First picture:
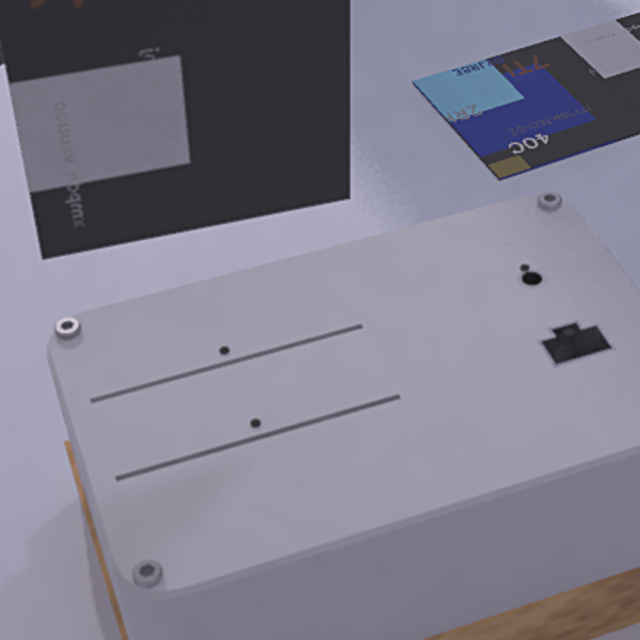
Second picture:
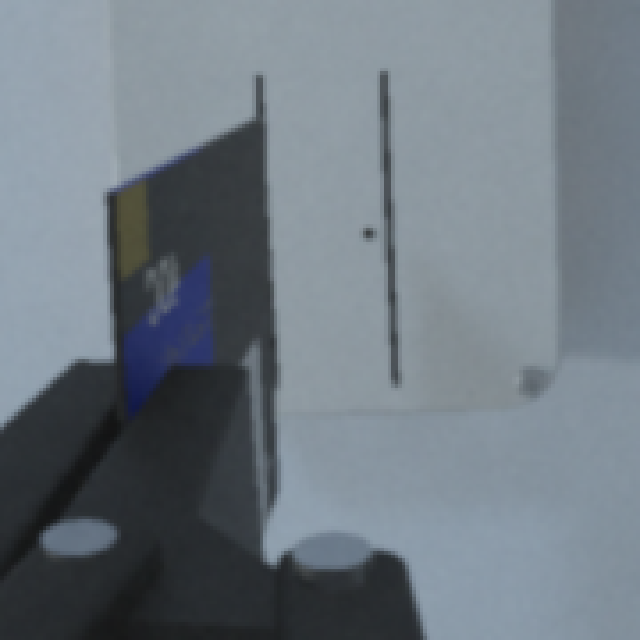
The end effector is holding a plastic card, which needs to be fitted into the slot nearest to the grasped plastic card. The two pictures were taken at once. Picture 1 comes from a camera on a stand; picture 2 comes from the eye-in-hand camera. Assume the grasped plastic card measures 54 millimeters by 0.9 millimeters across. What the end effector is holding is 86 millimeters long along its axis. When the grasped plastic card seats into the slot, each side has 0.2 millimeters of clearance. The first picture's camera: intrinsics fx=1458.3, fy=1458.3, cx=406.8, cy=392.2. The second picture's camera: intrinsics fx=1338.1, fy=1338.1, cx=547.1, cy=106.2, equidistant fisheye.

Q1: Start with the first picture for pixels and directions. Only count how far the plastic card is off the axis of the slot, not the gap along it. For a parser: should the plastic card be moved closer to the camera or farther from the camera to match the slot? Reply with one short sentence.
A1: It should be moved farther from the camera.

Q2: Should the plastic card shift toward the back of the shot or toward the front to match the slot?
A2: Toward the back

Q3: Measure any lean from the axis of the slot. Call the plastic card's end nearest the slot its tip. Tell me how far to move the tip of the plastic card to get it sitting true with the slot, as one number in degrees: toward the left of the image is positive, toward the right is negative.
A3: -3°

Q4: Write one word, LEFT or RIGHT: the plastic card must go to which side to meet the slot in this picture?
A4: RIGHT

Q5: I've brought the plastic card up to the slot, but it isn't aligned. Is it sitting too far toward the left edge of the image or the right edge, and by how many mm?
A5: The left edge, 1.5 mm
